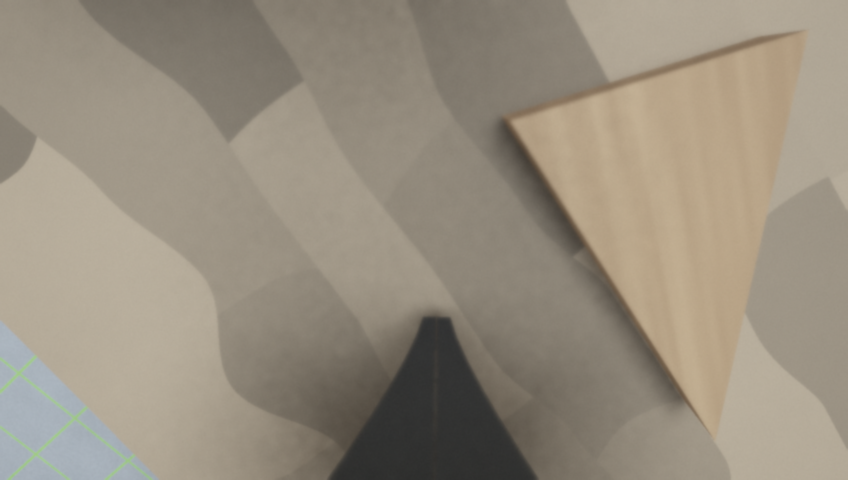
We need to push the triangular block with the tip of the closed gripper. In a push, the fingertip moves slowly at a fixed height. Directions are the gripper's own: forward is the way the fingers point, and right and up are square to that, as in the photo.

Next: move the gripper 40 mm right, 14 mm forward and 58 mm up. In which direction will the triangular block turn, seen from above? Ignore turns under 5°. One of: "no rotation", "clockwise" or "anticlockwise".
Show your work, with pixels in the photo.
The push goes from [436, 326] to [647, 54].
In the photo, it goes mostly up.
The center of mass is at [662, 208]. Projected to the push's height, it's at [658, 205].
The push's line passes left of the center of mass.
Pushing up, left of the center of mass, turns it clockwise.
Answer: clockwise
